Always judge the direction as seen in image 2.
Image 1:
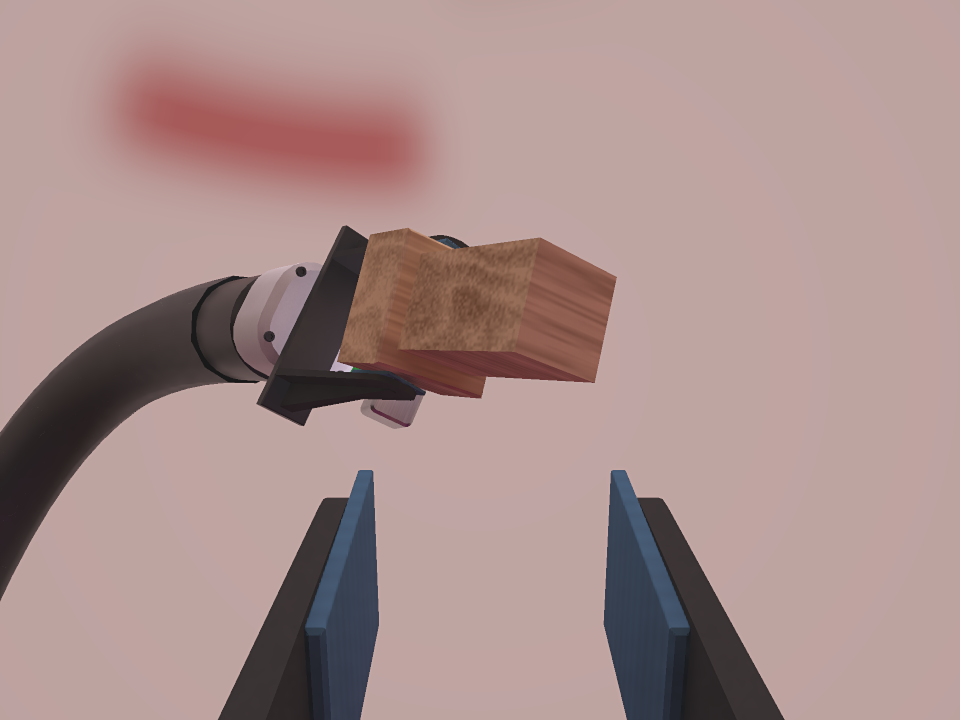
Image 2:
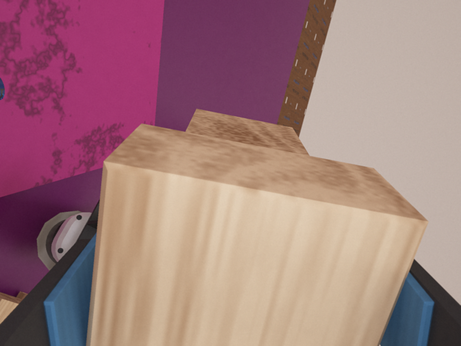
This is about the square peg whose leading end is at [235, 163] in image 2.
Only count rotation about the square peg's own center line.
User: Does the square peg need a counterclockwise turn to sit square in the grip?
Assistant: yes
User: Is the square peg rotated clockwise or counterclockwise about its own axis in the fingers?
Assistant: clockwise
